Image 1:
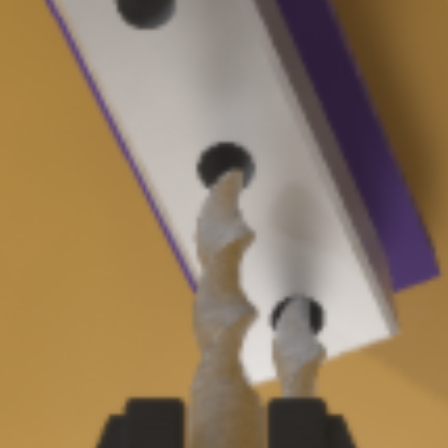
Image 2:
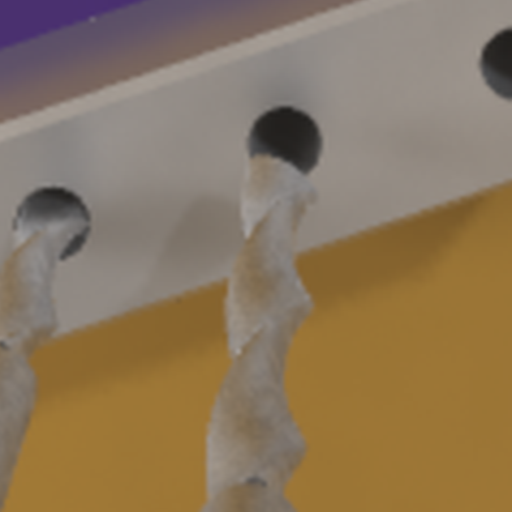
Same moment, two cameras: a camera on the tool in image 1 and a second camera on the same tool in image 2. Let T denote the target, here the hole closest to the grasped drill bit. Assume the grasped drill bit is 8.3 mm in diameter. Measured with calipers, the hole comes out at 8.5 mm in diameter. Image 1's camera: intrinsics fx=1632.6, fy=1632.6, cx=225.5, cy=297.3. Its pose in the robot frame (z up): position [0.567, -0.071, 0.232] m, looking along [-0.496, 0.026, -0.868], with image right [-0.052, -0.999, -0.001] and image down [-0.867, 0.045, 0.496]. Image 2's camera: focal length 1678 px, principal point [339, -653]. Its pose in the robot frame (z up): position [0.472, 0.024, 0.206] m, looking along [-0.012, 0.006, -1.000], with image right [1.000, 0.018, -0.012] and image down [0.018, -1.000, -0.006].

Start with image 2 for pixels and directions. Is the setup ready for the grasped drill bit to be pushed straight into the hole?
Yes. It's lined up and straight, so guide it straight in.
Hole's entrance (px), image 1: [226, 168]
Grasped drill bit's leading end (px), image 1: [226, 193]
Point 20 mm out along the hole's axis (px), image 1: [225, 231]
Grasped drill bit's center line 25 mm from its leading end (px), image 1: [226, 278]
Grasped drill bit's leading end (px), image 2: [281, 179]
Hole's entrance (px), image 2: [285, 144]
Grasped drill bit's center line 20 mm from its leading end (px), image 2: [272, 280]
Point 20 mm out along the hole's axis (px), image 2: [276, 236]
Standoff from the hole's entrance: 8.1 mm
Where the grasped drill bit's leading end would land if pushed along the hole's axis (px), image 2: [285, 144]
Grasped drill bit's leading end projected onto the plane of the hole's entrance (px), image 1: [226, 168]
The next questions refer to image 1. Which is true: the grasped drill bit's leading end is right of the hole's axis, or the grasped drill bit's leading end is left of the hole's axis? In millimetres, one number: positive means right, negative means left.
0.0
